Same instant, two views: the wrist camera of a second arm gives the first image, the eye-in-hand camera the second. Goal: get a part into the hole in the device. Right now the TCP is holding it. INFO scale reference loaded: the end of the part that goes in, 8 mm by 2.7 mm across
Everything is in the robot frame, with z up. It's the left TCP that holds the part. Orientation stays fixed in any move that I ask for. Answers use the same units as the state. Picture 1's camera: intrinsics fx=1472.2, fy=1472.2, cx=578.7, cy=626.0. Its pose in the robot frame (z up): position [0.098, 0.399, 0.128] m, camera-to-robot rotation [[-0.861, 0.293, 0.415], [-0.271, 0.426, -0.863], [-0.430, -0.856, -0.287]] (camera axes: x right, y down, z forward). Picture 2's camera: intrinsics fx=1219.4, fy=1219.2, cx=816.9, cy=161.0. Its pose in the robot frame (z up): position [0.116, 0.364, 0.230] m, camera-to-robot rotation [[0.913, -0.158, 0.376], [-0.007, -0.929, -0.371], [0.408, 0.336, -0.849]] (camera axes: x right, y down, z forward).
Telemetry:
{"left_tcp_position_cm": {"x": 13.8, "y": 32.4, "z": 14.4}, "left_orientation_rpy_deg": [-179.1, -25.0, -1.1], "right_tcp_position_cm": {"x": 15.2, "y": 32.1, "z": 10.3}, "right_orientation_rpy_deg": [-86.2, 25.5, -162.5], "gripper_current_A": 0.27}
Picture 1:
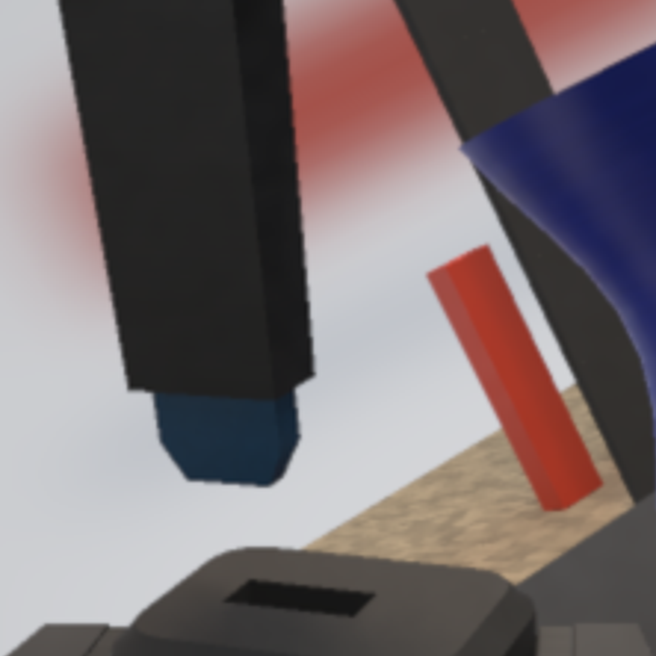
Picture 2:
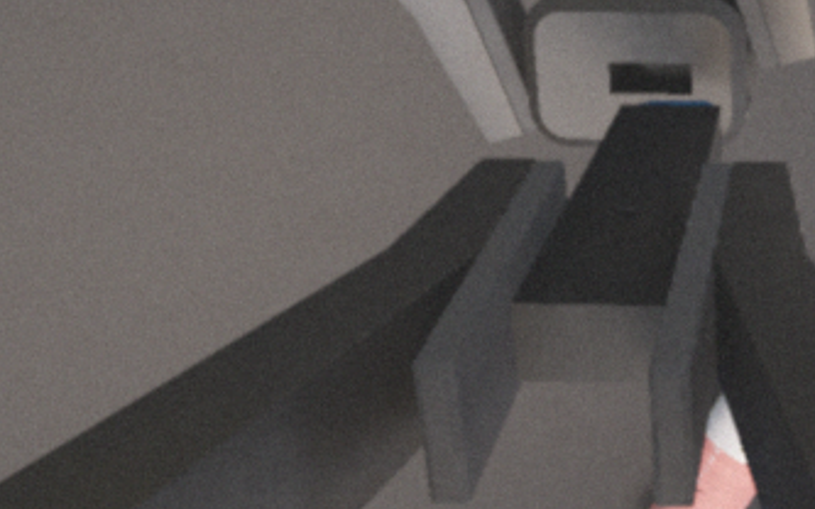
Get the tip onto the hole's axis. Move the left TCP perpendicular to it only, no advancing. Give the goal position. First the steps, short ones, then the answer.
Now at {"x": 13.8, "y": 32.4, "z": 14.4}
Move by {"x": -0.4, "y": 0.1, "z": -0.2}
x: 13.8 - 0.4 = 13.4
y: 32.4 + 0.1 = 32.5
z: 14.4 - 0.2 = 14.2
So: {"x": 13.4, "y": 32.5, "z": 14.2}

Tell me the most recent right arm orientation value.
[-86.2, 25.5, -162.5]
